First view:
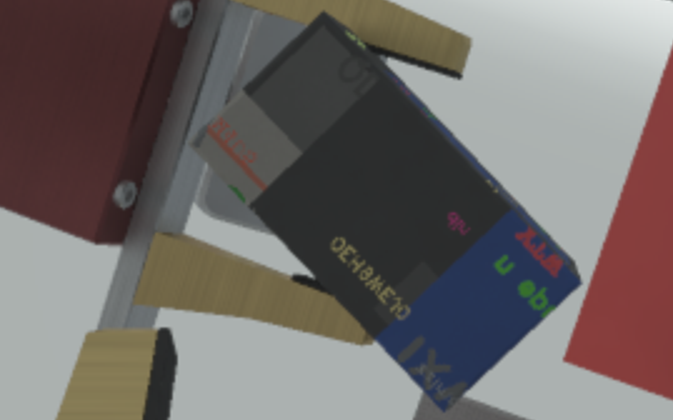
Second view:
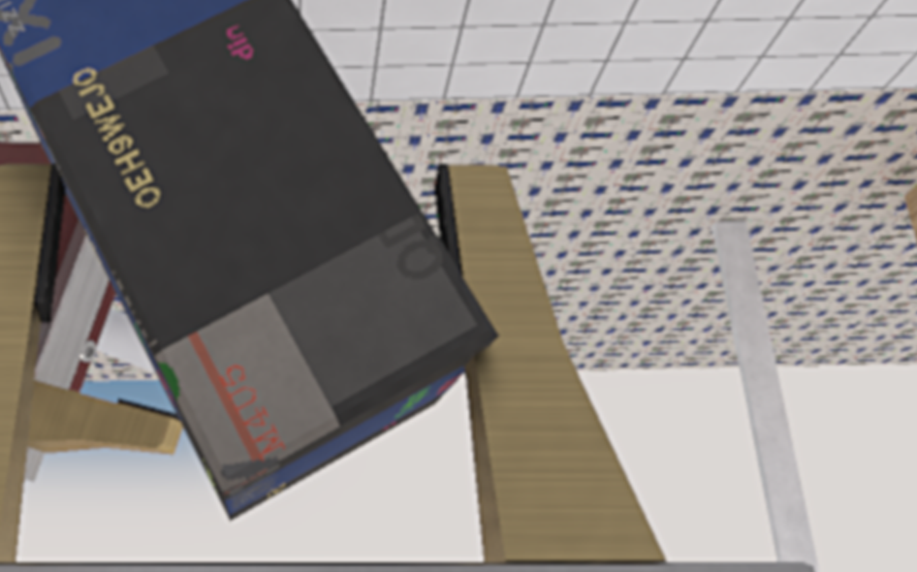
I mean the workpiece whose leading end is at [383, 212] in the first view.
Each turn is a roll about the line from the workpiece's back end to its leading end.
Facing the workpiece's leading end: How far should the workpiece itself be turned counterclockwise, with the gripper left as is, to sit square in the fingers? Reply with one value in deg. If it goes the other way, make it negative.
28

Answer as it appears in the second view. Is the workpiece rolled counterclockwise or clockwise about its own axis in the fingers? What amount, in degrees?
counterclockwise, 28 degrees
